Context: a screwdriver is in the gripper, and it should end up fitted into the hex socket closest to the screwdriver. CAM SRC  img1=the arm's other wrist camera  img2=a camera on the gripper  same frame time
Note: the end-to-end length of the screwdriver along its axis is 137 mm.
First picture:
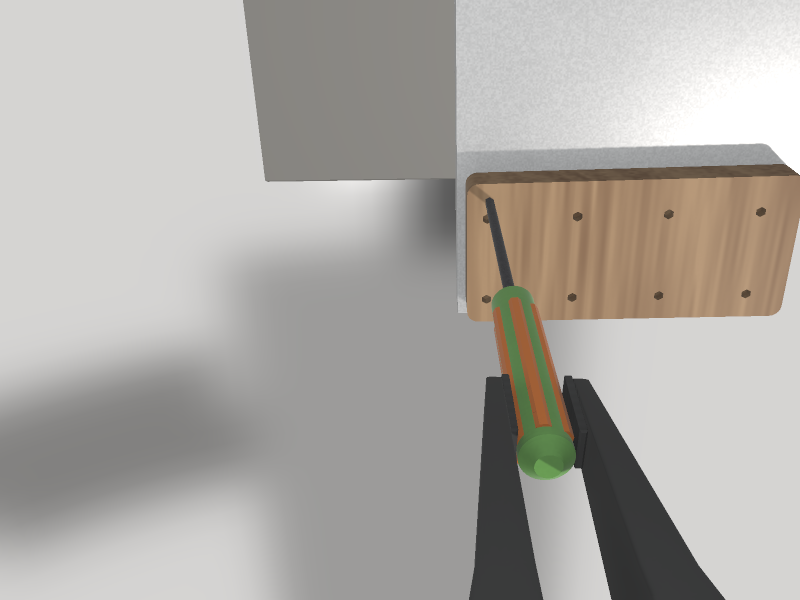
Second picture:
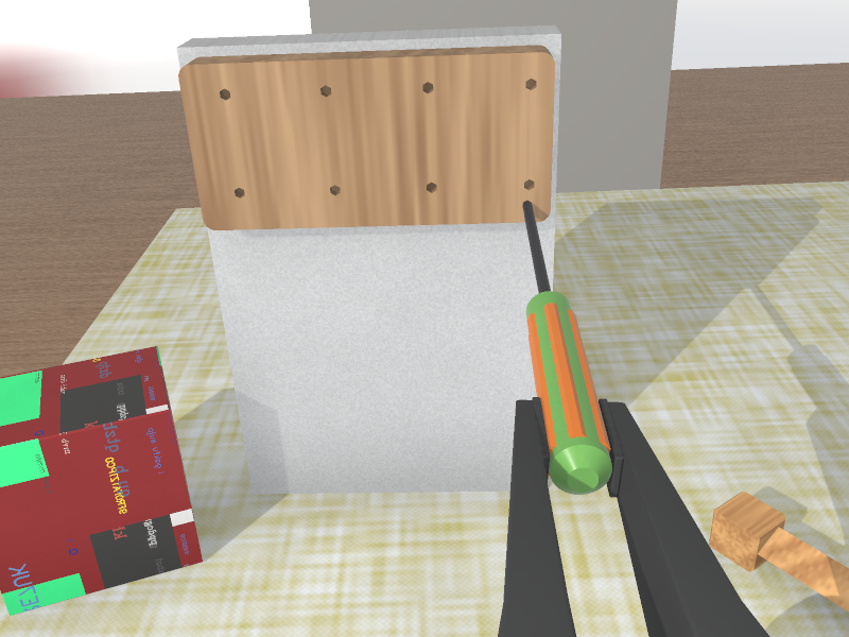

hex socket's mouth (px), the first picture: (487, 218)
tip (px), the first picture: (489, 201)
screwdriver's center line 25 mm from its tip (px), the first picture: (495, 230)
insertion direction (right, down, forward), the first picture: [0.03, -0.46, 0.89]
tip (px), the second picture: (527, 204)
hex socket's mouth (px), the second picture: (529, 184)
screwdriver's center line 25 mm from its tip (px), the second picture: (533, 234)
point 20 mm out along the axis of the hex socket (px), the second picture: (534, 207)
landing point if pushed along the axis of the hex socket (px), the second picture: (527, 204)
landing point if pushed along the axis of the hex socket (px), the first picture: (489, 201)
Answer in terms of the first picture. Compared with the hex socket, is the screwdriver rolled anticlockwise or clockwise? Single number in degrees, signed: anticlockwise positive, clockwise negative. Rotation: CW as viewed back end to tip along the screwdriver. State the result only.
-3
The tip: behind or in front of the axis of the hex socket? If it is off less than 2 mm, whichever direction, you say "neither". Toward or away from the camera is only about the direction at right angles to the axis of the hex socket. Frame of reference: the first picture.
in front
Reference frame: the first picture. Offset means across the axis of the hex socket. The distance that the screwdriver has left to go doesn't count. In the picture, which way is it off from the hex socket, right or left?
right
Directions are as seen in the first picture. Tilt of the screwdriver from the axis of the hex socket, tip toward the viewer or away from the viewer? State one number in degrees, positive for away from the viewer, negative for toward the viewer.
0
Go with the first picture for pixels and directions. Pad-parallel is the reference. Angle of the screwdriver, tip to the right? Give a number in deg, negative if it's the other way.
-1
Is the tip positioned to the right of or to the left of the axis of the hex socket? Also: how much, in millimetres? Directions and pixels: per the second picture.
2 mm left
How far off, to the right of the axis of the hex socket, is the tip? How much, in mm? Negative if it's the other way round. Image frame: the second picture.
-2
